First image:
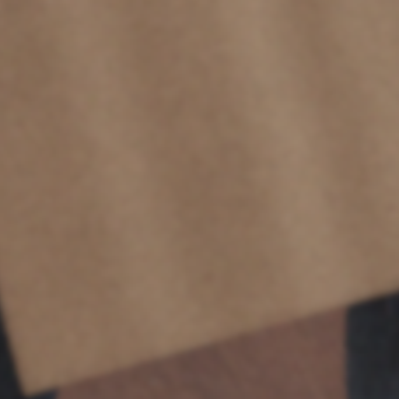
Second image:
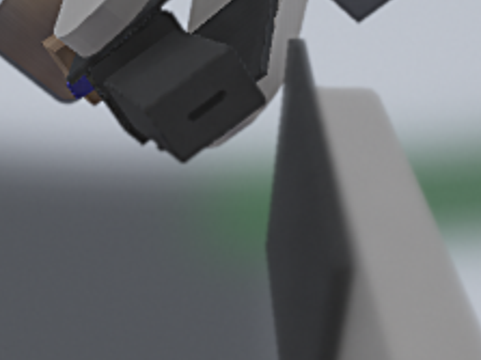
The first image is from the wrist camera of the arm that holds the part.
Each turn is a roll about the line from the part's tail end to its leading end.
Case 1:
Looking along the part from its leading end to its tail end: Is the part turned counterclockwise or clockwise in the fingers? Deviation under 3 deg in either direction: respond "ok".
Clockwise

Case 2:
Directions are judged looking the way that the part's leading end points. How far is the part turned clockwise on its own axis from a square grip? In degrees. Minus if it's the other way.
-17
